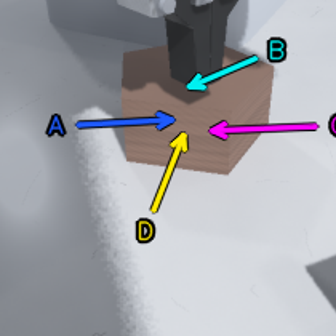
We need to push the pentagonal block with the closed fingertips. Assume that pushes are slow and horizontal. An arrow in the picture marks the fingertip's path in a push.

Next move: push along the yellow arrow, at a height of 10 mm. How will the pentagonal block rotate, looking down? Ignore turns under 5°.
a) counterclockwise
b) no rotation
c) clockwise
b
